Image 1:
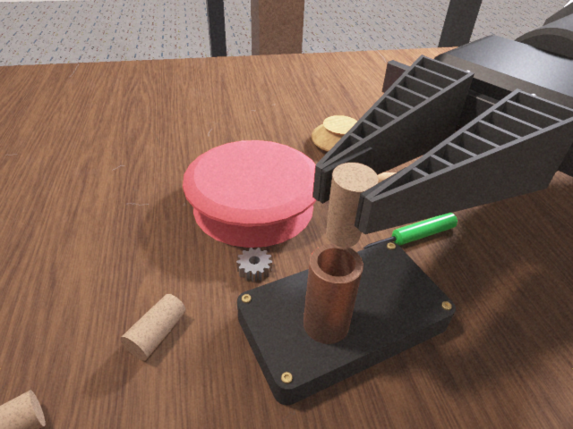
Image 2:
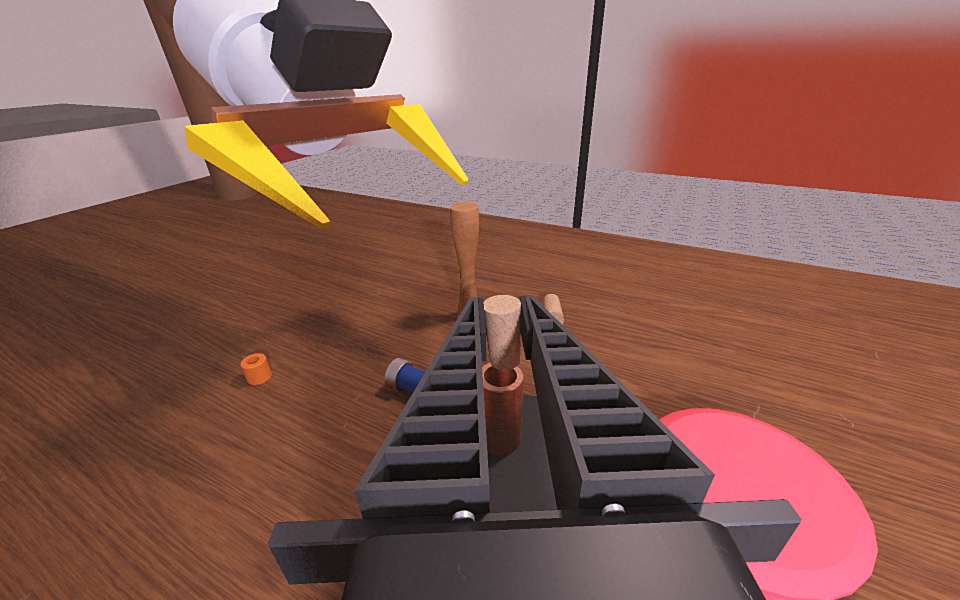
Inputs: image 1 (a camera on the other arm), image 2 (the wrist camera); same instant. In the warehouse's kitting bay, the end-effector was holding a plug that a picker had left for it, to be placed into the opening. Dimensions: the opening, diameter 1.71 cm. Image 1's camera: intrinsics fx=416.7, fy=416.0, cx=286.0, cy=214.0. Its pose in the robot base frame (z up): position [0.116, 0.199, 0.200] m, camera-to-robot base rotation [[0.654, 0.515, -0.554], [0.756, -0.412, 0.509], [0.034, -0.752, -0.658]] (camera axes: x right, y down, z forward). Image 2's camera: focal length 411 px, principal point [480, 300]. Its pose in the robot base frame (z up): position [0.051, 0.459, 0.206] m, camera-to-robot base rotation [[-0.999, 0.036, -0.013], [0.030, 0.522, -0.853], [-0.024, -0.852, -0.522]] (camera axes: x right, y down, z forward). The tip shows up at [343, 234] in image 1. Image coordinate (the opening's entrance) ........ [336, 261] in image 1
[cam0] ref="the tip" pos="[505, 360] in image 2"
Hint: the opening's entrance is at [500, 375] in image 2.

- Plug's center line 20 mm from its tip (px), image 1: [350, 200]
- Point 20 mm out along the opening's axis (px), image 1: [341, 228]
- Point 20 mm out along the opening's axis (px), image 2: [500, 344]
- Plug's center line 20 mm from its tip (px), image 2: [503, 326]
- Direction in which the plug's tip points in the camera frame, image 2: [0.08, 0.86, 0.50]
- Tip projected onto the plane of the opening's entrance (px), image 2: [504, 380]
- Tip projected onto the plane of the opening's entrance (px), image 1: [339, 255]
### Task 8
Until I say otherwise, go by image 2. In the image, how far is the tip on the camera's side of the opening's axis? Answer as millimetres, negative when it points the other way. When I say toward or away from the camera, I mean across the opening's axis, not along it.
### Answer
+3.8
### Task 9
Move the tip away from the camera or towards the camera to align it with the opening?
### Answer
Away
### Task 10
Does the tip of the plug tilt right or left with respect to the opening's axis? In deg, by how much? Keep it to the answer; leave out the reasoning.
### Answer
3° right
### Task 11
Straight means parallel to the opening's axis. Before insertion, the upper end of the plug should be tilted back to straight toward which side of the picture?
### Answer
Right
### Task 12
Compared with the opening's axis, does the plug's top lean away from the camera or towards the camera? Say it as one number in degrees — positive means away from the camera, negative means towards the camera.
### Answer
+1
